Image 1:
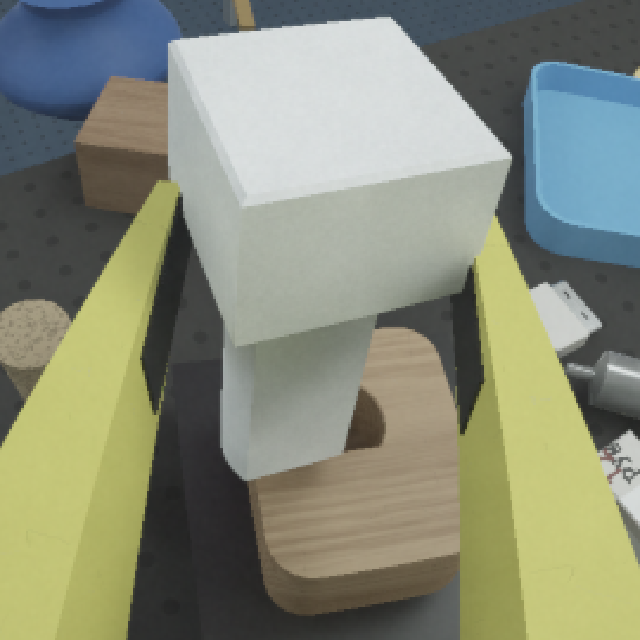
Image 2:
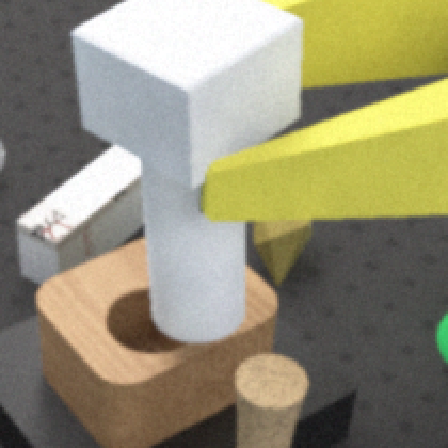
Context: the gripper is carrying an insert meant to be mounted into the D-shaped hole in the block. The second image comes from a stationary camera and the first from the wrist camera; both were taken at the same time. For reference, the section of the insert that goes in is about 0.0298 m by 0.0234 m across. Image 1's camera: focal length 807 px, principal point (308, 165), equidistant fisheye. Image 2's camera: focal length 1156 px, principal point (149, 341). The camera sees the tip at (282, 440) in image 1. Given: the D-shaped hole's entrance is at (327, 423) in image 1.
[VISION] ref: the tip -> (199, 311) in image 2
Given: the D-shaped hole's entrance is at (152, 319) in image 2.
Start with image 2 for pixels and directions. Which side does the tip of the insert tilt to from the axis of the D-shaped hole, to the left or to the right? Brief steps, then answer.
Tip at (199, 311)
50 mm back along its center line: (193, 185)
If it were straight, that would be at (206, 186)
The difference has a component of 12.5 px to the left
At about 3.49 px/mm, that's 12.5 / 3.49 = 3.6 mm
Its back end leans asin(3.6 / 50) = 4° that way, so its tip points to the right
So: right
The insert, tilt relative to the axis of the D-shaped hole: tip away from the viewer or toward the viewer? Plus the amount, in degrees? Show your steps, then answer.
Tip at (199, 311)
50 mm back along its center line: (193, 185)
If it were straight, that would be at (206, 186)
The difference has a component of 0.7 px away from the viewer
At about 2.18 px/mm, that's 0.7 / 2.18 = 0.3 mm
Its back end leans asin(0.3 / 50) = 0° that way
So: 0°
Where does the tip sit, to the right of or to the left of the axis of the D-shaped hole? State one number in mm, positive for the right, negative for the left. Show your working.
Tip at (199, 311), D-shaped hole at (152, 319)
Gap along the axis ≈ 10.2 mm
Pushed straight in, it lands at (197, 333)
Its miss has a component of 46.1 px to the right
Scale that way ≈ 3.07 px/mm
Offset = 46.1 / 3.07 = 15.0 mm
So: 15.0
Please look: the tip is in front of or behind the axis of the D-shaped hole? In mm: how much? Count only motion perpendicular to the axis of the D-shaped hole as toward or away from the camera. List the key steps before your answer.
Image 2: tip at (199, 311), D-shaped hole at (152, 319)
Image 1: tip at (282, 440), D-shaped hole at (327, 423)
Let g be the gap along the axis, d the offset away from image 2's camera, and s the offset to the right in image 2
s ≈ 15.0 mm
In image 2 it looks 2.9 mm out along the axis: 0.71 g + 0.7 d - 0.02 s = 2.9
In image 1 it looks -10.0 mm across the axis (right is positive): 0.95 d - 0.3 s = -10.0
Solving: g = 10.2 mm, d = -5.8 mm
So: 5.8 mm in front
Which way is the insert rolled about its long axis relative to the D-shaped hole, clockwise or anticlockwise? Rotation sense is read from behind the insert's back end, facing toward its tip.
anticlockwise
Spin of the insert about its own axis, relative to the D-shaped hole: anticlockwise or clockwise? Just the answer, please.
anticlockwise
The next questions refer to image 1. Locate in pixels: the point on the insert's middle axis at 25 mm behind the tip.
(290, 383)
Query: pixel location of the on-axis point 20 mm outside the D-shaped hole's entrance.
(333, 384)
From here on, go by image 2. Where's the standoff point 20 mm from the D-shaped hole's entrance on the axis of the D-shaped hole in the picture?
(152, 274)
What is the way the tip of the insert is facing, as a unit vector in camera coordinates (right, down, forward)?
[0.06, 0.70, 0.71]
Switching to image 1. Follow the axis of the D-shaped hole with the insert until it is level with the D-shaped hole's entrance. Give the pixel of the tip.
(281, 459)
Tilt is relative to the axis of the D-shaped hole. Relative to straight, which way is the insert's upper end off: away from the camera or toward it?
Its upper end is off away from the camera.
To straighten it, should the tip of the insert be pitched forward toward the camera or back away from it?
The tip should be pitched back away from the camera.
